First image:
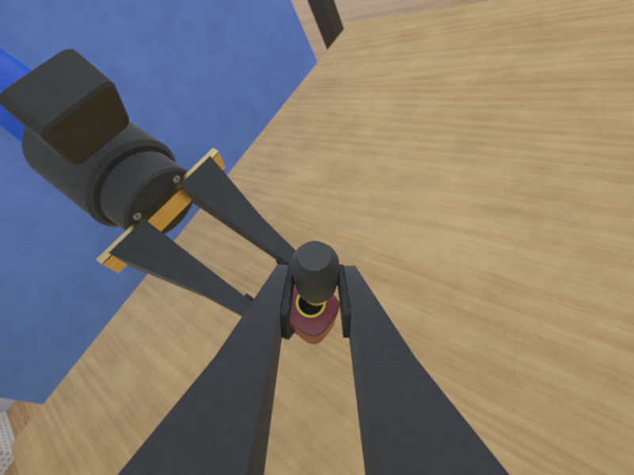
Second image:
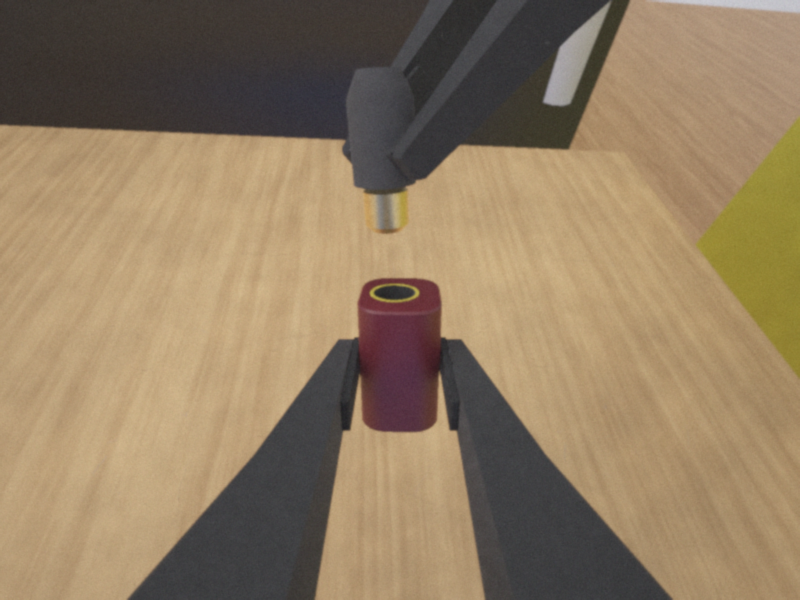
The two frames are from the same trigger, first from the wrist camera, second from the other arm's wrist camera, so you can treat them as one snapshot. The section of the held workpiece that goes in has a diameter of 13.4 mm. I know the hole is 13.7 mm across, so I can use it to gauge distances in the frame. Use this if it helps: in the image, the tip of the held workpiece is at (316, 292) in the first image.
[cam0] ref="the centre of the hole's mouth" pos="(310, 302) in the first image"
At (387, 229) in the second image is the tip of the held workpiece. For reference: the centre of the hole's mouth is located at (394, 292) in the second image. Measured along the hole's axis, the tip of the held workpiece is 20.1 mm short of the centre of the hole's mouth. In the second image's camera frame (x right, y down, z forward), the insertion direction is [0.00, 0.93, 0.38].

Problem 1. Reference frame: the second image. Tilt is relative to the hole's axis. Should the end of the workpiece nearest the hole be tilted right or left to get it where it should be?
left
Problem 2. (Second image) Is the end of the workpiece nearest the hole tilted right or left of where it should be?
right
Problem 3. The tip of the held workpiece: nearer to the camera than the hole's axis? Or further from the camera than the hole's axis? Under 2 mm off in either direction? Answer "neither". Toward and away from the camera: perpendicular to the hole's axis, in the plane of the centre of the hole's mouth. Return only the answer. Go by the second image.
Further
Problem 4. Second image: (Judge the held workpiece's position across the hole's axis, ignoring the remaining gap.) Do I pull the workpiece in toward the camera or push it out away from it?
Pull it in toward the camera, 2 mm.
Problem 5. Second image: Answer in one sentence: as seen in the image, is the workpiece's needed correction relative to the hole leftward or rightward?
Its needed correction is rightward.
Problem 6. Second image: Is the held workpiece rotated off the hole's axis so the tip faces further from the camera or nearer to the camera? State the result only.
Further
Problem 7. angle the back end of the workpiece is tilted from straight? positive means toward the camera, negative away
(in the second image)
+3°
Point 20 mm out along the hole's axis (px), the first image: (310, 293)
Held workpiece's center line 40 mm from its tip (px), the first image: (314, 259)
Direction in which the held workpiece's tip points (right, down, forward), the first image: [0.02, 0.46, 0.89]
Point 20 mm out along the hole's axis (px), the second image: (394, 231)
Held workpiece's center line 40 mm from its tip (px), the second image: (379, 84)
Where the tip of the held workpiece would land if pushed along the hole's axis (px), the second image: (388, 289)
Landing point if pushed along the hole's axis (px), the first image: (316, 301)
